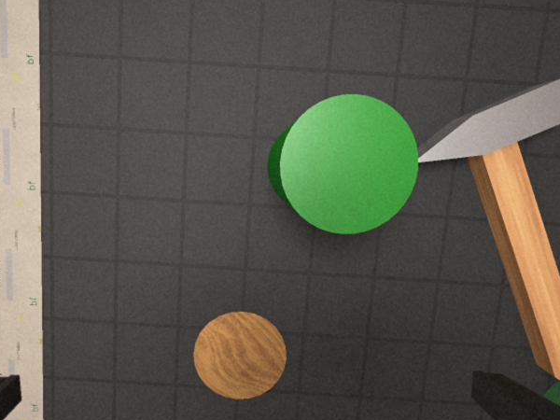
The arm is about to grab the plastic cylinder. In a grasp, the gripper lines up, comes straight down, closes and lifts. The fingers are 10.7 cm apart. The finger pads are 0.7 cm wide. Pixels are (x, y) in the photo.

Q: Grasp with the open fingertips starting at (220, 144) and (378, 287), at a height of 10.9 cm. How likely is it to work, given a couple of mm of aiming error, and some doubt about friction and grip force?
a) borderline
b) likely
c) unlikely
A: c
